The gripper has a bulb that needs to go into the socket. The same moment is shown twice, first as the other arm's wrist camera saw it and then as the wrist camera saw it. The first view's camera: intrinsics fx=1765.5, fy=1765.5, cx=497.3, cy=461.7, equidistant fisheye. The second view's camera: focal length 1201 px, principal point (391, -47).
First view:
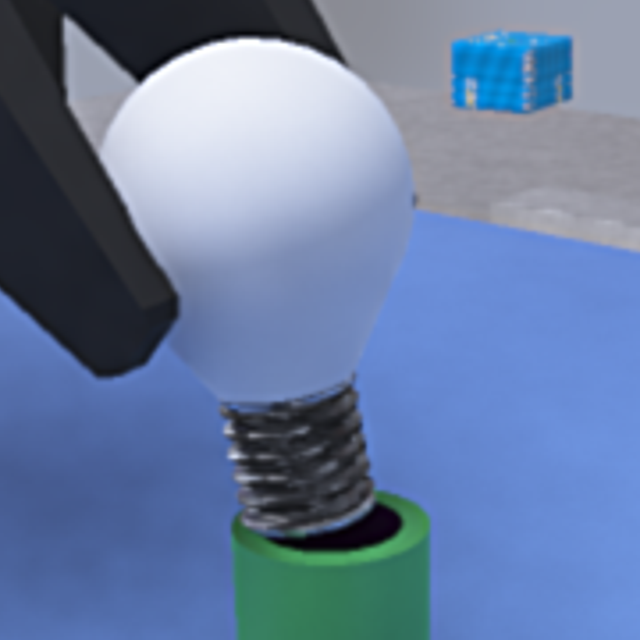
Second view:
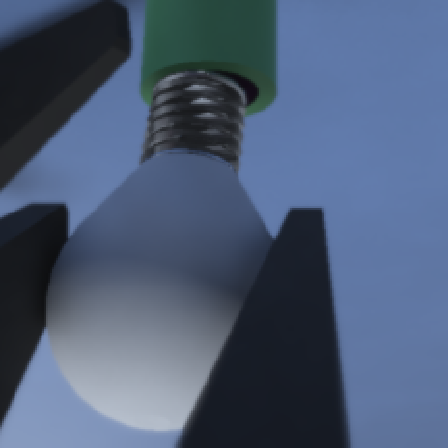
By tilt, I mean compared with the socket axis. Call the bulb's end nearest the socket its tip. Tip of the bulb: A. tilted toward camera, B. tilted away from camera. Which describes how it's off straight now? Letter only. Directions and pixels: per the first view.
A
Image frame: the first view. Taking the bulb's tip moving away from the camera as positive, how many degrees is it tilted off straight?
-2°
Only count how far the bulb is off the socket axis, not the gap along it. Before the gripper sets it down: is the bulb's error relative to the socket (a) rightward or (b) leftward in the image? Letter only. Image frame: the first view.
b
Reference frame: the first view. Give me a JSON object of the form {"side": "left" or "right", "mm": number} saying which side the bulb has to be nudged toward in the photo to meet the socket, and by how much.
{"side": "right", "mm": 1.8}
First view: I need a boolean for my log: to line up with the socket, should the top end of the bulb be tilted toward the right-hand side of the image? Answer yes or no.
yes
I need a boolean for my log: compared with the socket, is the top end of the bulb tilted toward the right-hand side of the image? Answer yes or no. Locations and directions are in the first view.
no
